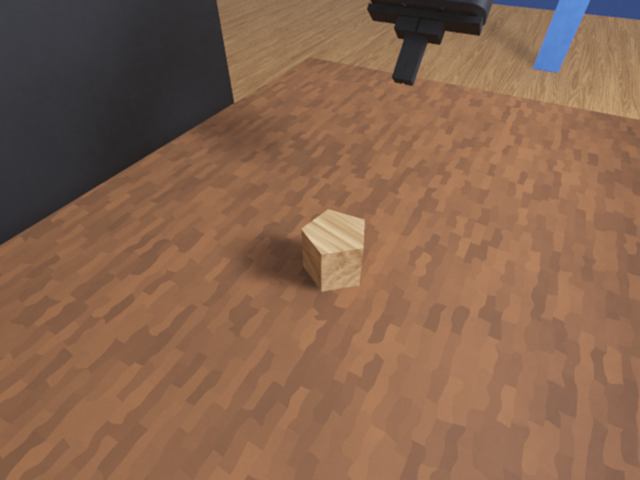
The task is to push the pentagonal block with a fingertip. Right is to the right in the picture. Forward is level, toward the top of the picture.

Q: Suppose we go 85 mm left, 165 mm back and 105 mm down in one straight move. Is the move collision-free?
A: No.
